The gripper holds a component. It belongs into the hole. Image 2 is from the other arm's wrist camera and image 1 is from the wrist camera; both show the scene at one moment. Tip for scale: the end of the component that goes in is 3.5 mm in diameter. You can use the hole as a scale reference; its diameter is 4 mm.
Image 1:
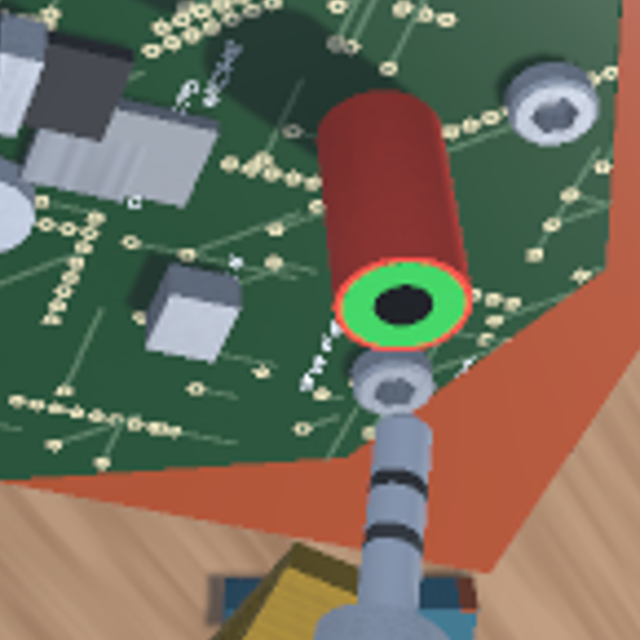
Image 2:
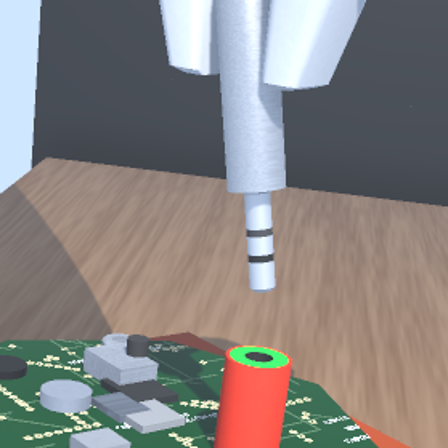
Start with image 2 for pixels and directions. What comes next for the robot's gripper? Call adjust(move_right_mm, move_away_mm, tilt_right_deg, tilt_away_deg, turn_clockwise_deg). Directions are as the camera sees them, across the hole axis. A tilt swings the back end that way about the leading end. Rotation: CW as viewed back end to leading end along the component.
adjust(0.7, -0.9, 11, -4, 0)
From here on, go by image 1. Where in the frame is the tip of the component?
(404, 425)
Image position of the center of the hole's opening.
(403, 305)
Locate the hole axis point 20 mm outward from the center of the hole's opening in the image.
(444, 590)
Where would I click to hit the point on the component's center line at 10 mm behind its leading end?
(390, 577)
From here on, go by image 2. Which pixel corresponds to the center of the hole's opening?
(258, 357)
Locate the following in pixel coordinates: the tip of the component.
(262, 290)
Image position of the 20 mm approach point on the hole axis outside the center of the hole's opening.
(278, 217)
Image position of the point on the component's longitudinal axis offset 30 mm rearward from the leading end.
(249, 65)
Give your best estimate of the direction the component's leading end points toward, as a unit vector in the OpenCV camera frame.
[0.09, 0.95, 0.30]
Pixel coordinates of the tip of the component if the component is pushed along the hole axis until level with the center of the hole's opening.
(253, 354)
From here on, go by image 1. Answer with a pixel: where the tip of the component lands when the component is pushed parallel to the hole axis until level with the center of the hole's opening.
(387, 301)
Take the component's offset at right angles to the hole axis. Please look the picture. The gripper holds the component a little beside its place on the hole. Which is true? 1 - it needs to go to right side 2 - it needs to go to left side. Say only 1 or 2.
1
